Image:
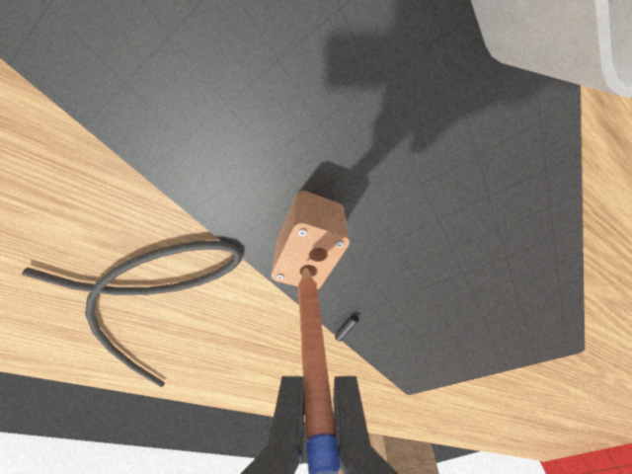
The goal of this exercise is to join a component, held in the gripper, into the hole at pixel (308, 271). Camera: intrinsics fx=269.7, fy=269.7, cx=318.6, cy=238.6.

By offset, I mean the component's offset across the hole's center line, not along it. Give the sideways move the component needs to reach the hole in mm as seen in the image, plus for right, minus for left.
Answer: +2.0 mm
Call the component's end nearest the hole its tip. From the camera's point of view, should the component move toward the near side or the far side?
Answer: Toward the far side.
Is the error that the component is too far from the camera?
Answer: No
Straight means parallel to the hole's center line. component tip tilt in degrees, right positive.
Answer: -4.3
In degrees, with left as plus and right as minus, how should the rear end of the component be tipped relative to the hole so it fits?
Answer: +4.3°
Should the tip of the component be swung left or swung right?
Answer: It should be swung right.
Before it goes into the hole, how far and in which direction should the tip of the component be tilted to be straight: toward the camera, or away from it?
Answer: 3.1° toward the camera
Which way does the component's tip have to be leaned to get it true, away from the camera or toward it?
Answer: Toward
